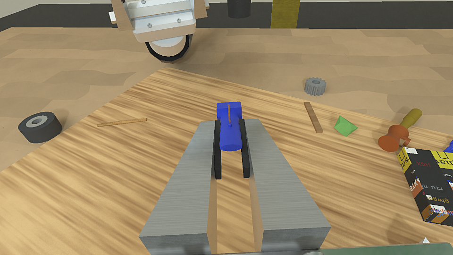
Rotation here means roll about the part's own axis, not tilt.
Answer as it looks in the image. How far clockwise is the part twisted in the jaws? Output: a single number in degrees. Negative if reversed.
-1
